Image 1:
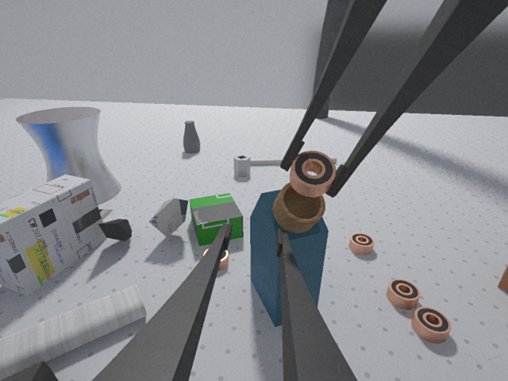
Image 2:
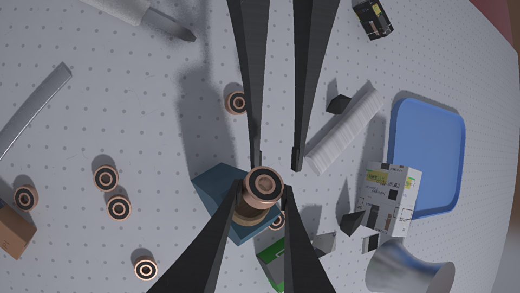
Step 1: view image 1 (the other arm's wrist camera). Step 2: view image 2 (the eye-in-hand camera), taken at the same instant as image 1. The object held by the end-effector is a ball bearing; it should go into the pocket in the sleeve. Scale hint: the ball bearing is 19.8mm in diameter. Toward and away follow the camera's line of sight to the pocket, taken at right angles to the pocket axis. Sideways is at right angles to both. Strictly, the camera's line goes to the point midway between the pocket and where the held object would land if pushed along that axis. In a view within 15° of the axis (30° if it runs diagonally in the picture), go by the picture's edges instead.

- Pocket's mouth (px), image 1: [302, 200]
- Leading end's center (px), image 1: [310, 178]
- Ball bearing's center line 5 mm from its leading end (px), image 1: [312, 172]
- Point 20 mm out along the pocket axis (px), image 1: [317, 181]
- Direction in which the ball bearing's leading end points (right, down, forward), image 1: [0.00, 0.48, 0.88]
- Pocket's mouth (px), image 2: [249, 199]
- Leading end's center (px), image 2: [259, 190]
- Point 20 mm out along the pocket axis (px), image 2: [253, 188]
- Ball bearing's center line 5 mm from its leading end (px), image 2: [263, 187]
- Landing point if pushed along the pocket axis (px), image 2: [255, 201]
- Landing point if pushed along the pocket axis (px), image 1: [296, 197]

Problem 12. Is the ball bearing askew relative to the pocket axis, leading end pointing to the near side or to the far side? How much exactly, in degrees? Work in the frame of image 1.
8° to the far side

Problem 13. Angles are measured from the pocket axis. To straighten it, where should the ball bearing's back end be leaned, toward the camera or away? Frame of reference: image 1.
It should be leaned away from the camera.

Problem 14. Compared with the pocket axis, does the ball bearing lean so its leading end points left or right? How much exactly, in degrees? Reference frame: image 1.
9° right

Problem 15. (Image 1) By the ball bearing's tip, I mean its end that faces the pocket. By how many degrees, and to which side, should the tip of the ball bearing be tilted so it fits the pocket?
9° to the left

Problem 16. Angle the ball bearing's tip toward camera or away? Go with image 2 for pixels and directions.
away

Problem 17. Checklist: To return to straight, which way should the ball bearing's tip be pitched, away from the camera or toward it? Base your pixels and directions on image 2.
The tip should be pitched 8° away from the camera.
